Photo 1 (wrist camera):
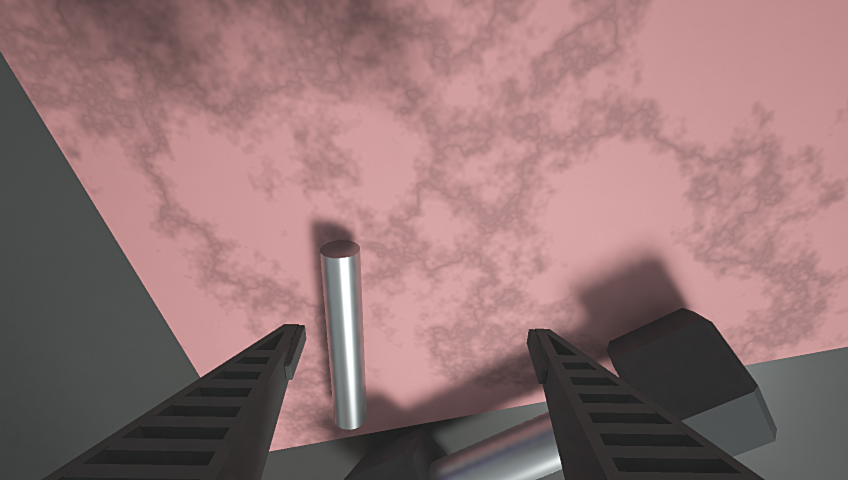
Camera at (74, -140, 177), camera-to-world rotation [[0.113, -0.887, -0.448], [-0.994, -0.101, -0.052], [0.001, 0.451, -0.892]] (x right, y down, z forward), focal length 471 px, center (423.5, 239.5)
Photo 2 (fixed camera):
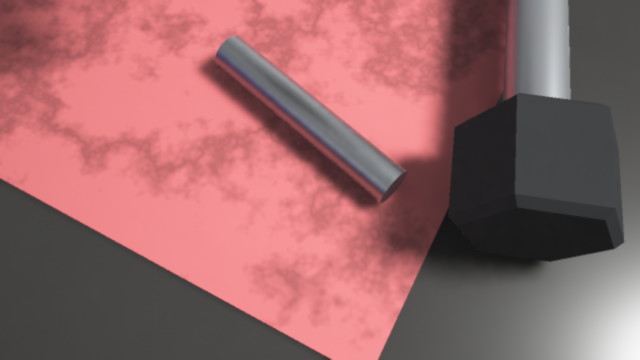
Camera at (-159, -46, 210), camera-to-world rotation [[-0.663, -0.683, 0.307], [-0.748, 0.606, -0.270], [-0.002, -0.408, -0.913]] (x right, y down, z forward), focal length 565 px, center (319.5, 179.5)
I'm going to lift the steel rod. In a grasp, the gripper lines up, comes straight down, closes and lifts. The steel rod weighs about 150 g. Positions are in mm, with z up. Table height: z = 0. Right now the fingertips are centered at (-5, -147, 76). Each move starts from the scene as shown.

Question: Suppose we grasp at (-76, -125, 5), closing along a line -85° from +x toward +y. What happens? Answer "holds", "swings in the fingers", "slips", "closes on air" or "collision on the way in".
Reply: holds

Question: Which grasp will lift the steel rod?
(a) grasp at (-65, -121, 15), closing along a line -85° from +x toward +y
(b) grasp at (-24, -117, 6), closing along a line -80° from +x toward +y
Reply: (b)

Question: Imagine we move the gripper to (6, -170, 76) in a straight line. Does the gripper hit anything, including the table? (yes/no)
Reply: no

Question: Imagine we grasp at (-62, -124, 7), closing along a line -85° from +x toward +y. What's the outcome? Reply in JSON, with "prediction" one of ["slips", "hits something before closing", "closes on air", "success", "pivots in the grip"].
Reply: {"prediction": "success"}

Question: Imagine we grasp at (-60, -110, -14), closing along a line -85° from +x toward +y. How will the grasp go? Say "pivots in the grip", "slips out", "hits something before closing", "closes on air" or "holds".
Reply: hits something before closing
